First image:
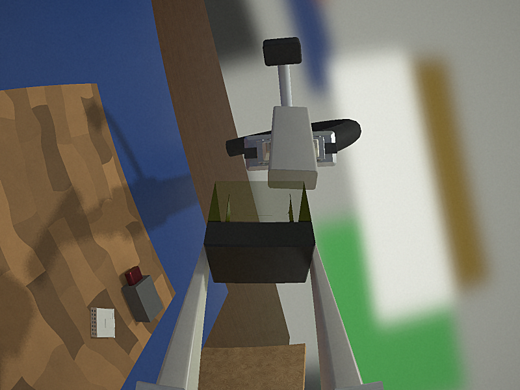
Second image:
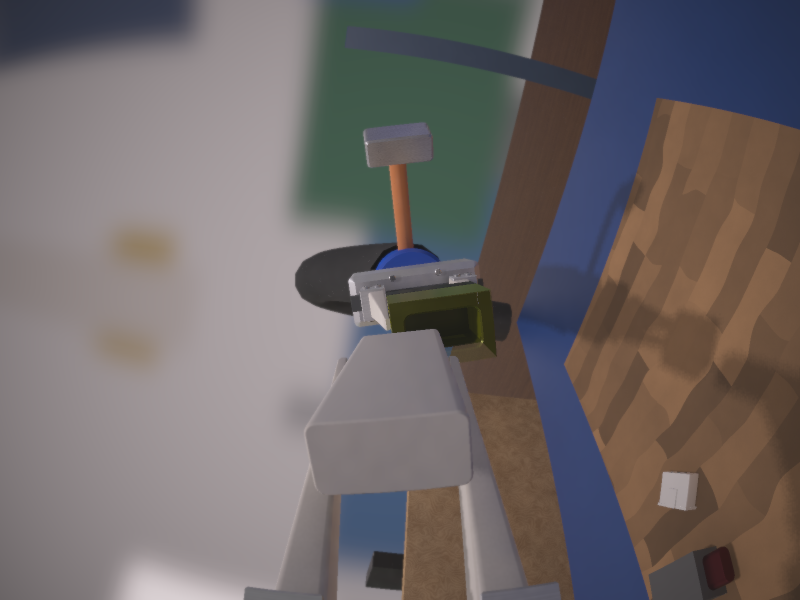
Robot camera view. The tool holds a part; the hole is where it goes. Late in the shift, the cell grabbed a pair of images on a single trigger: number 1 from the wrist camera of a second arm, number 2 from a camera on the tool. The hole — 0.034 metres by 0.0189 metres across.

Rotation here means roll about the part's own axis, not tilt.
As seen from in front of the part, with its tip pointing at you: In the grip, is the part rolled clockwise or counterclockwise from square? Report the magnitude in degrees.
5.5° clockwise
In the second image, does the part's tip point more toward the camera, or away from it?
Away
